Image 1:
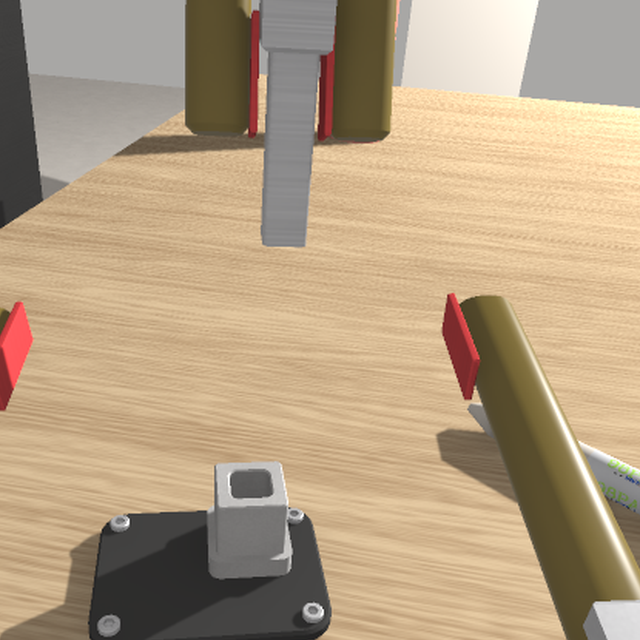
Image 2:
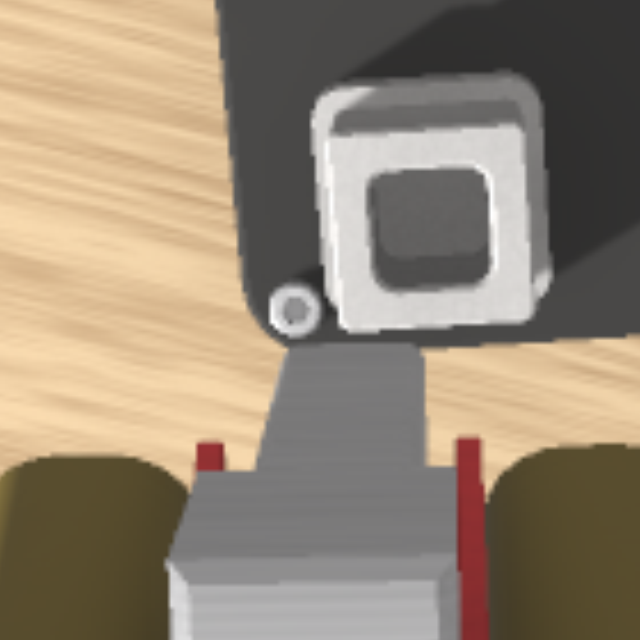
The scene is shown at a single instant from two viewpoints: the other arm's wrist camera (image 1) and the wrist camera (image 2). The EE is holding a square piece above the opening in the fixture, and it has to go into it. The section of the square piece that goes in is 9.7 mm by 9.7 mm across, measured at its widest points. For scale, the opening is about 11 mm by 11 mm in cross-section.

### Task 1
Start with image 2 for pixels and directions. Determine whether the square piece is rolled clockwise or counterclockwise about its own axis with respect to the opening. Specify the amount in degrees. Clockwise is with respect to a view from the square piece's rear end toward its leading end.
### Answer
3 degrees clockwise

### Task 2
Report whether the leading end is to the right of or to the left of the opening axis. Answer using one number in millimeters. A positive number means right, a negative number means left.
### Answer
-5.0

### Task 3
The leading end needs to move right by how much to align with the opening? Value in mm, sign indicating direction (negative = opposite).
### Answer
5.0

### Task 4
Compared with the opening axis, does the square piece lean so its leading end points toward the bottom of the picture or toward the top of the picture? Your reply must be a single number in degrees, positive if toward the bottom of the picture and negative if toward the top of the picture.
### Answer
0

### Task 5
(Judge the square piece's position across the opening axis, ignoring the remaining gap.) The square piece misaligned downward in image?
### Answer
Yes

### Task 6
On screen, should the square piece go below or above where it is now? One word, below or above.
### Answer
above
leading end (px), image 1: (282, 238)
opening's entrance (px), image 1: (250, 483)
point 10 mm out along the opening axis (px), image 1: (251, 453)
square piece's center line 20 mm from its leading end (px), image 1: (288, 149)
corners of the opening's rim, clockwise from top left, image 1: (229, 470), (268, 469), (272, 496), (231, 497)
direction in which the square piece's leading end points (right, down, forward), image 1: [-0.06, 0.87, 0.50]
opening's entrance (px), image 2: (431, 228)
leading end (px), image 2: (355, 413)
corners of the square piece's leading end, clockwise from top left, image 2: (281, 344), (424, 342), (427, 480), (286, 483)
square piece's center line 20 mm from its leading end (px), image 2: (344, 490)
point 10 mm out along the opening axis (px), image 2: (431, 247)
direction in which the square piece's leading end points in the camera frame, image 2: [-0.03, -0.32, 0.95]
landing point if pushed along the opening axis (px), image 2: (378, 237)
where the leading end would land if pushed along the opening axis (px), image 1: (268, 481)

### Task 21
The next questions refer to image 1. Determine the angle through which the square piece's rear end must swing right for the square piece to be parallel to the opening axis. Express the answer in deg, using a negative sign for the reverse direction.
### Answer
0

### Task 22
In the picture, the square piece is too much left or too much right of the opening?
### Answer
Too much right

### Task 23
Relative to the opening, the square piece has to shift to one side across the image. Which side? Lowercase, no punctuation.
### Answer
left
